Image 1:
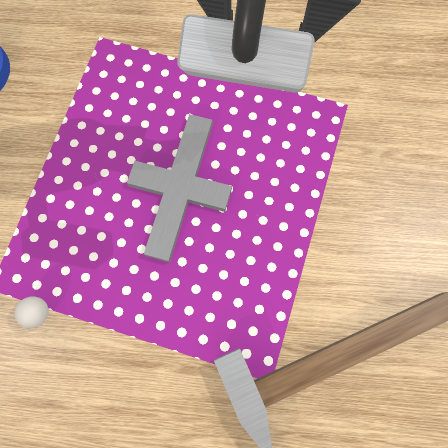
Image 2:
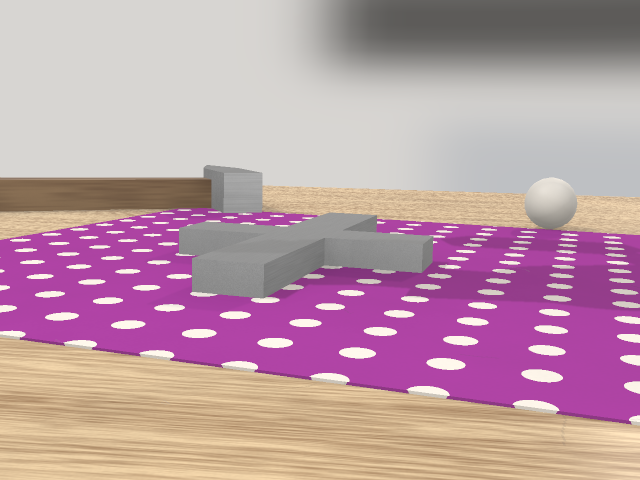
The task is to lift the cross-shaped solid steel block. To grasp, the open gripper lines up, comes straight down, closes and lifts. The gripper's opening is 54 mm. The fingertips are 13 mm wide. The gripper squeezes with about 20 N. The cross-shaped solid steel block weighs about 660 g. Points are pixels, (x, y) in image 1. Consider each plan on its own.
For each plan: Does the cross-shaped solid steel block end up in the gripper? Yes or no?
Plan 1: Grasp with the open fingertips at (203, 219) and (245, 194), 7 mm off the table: No
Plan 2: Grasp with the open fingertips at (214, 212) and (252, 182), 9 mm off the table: No
